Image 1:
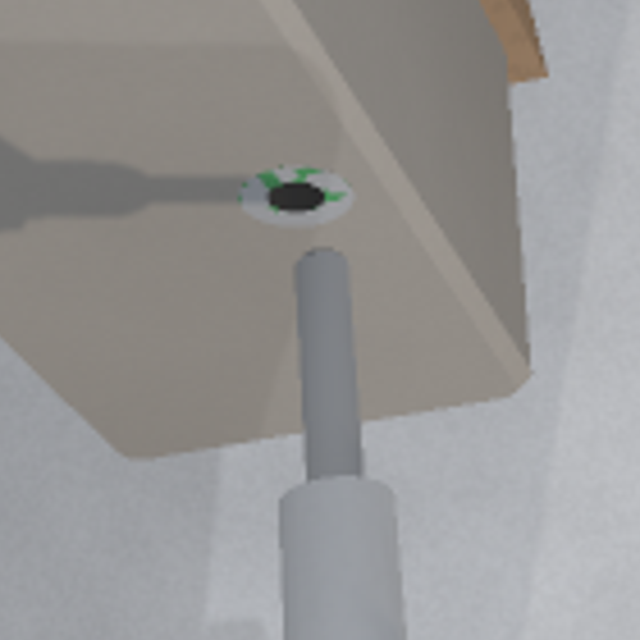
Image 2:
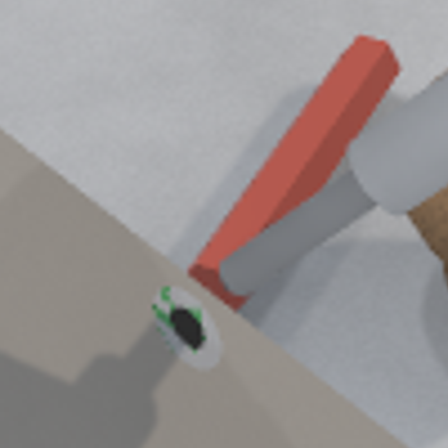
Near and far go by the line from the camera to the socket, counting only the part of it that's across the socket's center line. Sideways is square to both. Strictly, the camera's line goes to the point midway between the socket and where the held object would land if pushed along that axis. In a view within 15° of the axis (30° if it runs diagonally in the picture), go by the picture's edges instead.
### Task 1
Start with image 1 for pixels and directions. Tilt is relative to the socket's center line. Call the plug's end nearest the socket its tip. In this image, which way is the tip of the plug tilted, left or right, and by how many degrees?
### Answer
Left, 3 degrees
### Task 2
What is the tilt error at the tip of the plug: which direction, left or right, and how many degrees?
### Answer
Left, 3°
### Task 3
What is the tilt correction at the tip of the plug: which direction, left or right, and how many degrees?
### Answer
Right, 3°
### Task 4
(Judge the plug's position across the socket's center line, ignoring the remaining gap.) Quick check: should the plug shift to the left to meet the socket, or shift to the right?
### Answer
It should shift to the left.
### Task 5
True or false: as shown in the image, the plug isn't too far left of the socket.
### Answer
True
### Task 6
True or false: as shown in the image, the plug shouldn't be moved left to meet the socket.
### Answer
False
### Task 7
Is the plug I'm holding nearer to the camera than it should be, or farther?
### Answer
It's nearer than it should be.
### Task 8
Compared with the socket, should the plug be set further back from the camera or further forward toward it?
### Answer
Further back
